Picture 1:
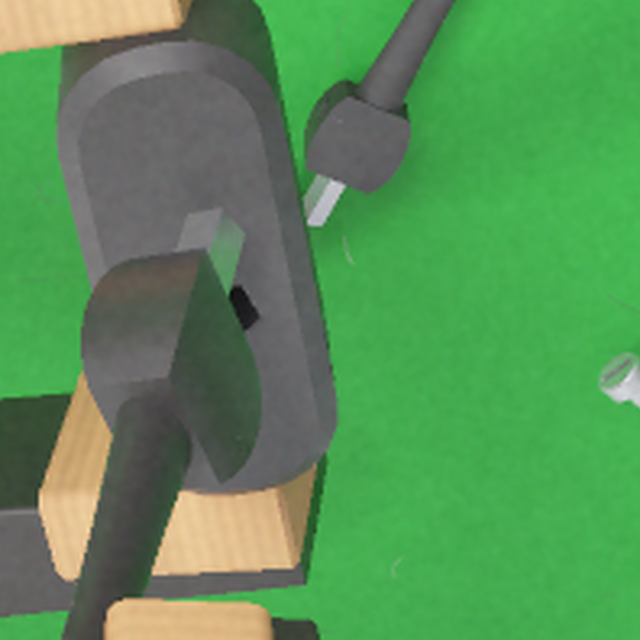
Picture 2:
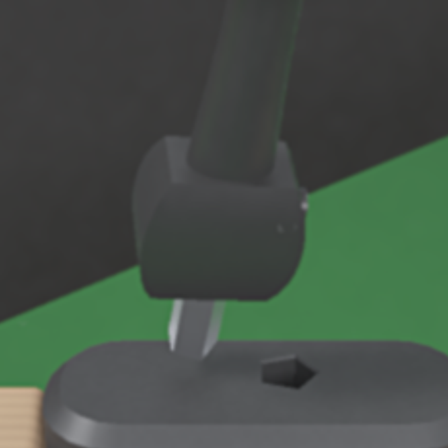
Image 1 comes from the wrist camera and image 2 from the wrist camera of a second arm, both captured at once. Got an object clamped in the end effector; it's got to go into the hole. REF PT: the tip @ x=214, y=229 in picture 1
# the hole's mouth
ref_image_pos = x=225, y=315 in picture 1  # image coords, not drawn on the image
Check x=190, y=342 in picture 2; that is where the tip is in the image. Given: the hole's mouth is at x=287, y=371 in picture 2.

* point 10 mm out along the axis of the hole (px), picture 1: x=230, y=385
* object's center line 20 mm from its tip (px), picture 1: x=159, y=419
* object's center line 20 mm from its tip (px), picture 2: x=226, y=177
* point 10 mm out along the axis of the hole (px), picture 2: x=290, y=276
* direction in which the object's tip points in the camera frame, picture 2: [-0.16, 0.71, 0.69]
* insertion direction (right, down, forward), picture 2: [0.00, 0.87, 0.50]
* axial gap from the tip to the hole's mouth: 2.6 mm
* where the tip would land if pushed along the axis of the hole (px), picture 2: x=191, y=367
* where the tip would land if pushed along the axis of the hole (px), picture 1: x=212, y=212
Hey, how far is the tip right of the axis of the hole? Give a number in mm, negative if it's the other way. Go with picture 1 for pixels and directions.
-0.4
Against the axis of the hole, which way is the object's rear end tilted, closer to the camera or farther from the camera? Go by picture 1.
farther
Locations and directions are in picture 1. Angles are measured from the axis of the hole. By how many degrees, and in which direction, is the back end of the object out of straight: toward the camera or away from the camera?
11°, away from the camera
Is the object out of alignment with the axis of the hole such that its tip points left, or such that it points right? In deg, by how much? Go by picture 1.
13° right
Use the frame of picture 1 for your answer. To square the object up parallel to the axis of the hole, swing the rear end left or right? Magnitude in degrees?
13° right
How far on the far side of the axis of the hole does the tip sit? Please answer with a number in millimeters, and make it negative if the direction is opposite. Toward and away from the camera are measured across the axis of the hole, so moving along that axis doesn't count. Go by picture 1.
-8.8
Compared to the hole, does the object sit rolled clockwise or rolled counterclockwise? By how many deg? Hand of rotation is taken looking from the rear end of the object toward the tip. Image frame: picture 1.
8° counterclockwise
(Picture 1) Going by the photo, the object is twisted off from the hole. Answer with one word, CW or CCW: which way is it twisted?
CCW
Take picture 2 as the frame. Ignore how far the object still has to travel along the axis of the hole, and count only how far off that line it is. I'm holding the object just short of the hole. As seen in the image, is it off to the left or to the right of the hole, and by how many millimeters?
To the left, 8.8 mm
